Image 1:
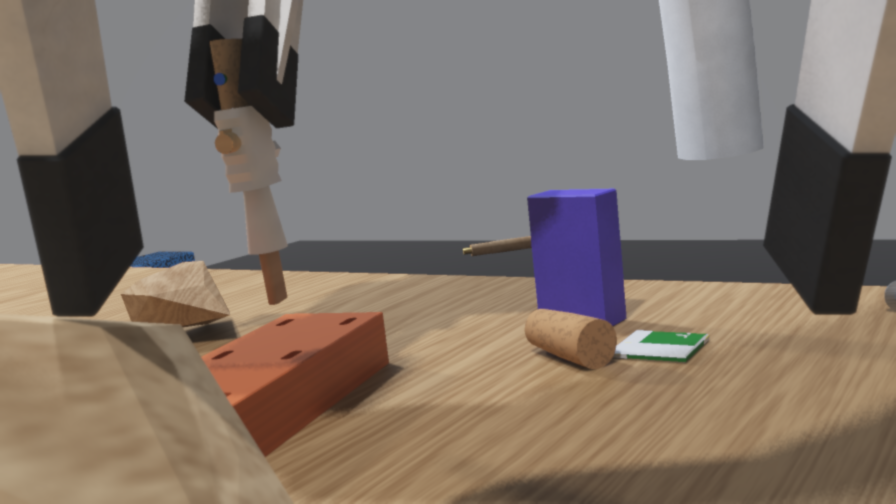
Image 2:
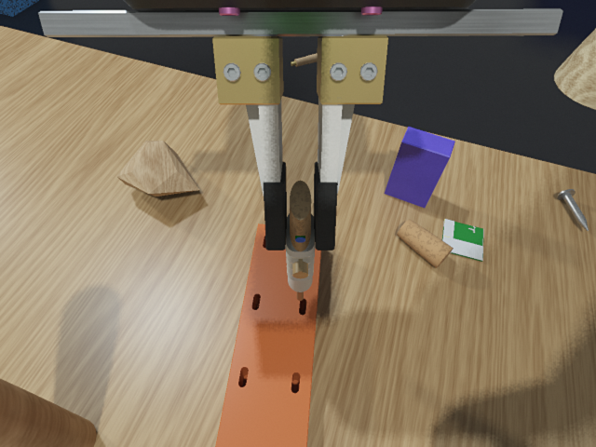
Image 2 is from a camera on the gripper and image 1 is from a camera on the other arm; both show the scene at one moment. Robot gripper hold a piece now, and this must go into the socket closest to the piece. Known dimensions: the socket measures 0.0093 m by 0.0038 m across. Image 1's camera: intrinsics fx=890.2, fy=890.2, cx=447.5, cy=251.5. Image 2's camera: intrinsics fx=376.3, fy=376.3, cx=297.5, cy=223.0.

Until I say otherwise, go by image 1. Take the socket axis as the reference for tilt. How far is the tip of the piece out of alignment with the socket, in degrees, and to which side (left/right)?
3 degrees, right
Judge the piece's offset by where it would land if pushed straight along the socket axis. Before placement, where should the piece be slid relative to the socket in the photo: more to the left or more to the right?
It should be slid more to the right.
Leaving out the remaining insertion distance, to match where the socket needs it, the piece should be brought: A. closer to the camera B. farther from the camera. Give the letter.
A
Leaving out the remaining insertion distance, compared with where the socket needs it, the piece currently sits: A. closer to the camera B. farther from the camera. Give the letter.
B
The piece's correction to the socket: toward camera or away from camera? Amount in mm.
Toward camera, 1.3 mm.
